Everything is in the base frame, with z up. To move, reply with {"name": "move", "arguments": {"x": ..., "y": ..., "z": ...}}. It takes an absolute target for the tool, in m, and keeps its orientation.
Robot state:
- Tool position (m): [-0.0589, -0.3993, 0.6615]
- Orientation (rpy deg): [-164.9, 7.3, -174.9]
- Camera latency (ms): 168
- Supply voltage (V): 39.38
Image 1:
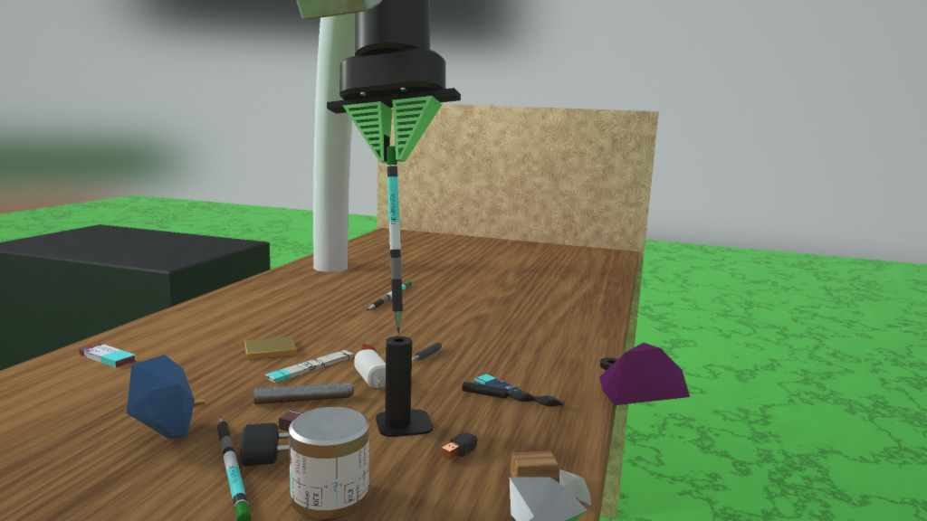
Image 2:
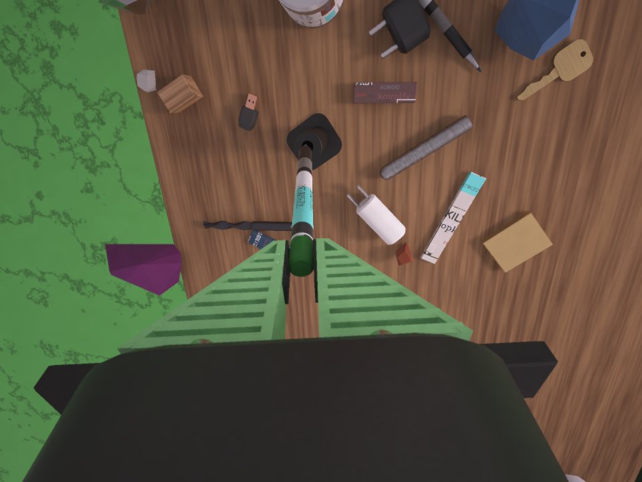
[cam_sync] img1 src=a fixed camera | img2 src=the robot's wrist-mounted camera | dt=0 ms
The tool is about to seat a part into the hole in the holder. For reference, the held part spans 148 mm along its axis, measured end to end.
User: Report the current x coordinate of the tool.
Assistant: -0.0589 m
